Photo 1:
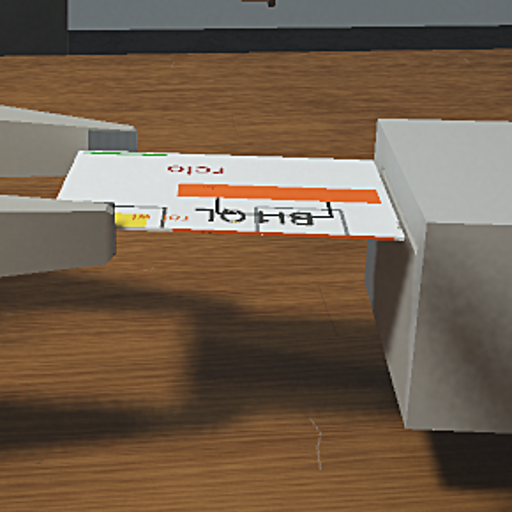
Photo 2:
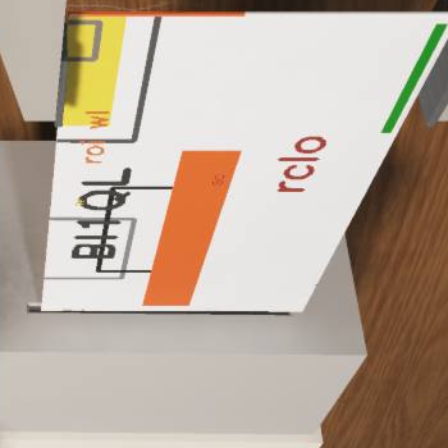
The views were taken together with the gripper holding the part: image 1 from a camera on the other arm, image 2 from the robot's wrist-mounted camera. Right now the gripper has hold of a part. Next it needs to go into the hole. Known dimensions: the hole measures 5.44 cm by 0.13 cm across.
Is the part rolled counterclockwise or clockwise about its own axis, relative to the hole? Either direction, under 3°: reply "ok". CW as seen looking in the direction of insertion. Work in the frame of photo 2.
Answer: ok
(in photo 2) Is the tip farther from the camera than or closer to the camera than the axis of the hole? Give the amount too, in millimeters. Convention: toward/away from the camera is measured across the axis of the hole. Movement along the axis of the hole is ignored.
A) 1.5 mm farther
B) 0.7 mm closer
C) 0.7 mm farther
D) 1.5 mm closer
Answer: B
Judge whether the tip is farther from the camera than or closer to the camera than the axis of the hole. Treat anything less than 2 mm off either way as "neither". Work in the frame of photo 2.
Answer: neither
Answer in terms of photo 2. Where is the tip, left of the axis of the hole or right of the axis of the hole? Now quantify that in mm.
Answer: 2.4 mm right
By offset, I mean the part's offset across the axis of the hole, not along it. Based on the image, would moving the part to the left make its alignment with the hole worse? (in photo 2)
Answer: No
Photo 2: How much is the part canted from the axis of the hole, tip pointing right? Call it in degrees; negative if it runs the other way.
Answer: 0
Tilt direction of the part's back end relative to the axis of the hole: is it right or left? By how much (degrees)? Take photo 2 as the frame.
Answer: 0°
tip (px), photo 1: (388, 196)
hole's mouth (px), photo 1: (397, 204)
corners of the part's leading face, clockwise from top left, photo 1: (374, 162), (404, 234), (404, 238), (374, 164)
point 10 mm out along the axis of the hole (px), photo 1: (358, 203)
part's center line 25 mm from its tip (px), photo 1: (292, 193)
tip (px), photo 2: (171, 309)
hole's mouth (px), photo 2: (159, 308)
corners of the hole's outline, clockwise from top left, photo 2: (34, 304), (284, 307), (285, 312), (34, 310)
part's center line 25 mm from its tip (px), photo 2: (191, 246)
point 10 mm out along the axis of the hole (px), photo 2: (166, 285)
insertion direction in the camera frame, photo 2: [0.00, 0.51, 0.86]
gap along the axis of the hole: 2.3 mm
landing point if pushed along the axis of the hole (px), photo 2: (169, 314)
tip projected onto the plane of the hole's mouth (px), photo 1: (396, 196)
